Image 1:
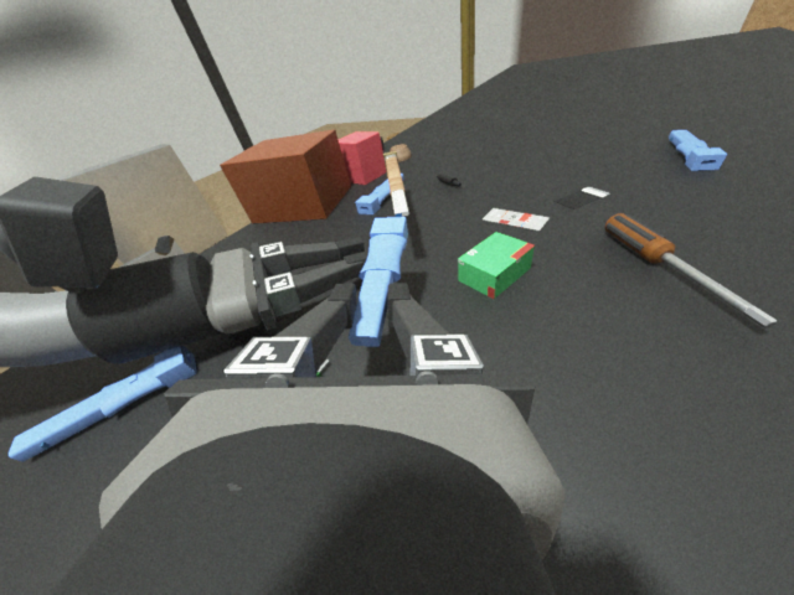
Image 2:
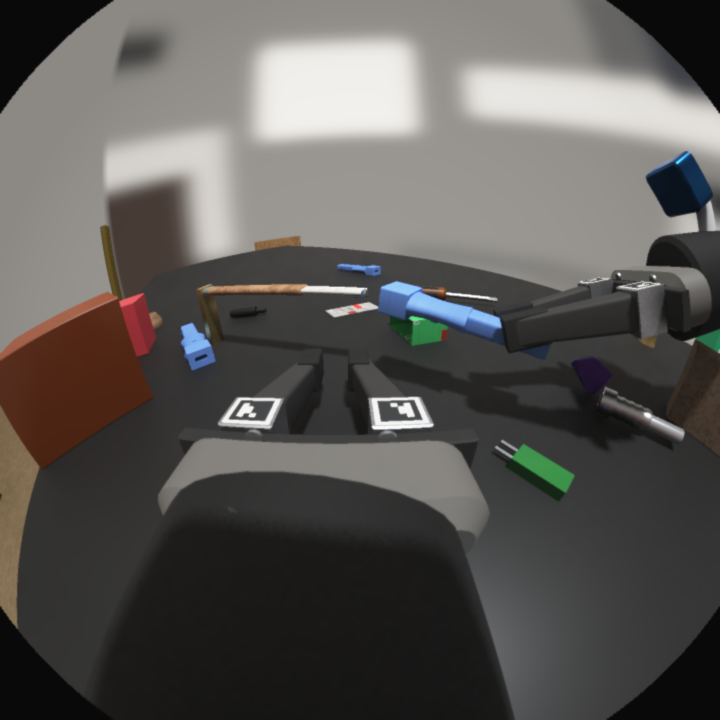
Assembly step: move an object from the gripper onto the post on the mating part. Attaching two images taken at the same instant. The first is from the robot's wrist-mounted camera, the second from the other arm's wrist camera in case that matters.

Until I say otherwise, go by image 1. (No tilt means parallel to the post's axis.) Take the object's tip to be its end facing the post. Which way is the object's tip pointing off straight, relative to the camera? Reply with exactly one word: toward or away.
toward
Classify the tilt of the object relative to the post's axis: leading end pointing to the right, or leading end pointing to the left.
Right
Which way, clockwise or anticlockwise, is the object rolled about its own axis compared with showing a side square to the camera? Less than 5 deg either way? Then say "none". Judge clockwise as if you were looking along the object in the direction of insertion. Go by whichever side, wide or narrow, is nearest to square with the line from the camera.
Anticlockwise
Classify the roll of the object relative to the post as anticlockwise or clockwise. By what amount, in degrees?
Clockwise, 1.6 deg
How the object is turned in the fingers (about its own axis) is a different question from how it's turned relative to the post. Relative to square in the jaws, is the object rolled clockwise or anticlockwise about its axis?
Anticlockwise
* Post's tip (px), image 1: (401, 214)
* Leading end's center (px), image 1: (391, 226)
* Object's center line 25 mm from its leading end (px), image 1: (385, 252)
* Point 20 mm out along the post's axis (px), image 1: (404, 228)
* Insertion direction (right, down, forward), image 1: [-0.08, -0.66, 0.75]
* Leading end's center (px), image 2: (387, 296)
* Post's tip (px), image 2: (363, 292)
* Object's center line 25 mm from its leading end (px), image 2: (431, 308)
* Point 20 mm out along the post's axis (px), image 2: (397, 294)
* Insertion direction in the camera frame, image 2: [-0.95, -0.13, 0.29]
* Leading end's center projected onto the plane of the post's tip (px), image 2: (358, 294)
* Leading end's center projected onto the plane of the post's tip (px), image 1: (390, 215)
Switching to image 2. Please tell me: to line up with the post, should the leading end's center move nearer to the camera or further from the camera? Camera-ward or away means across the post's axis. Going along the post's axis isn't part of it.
Further
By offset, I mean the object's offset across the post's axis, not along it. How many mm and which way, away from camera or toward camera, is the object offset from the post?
7.9 mm toward the camera.
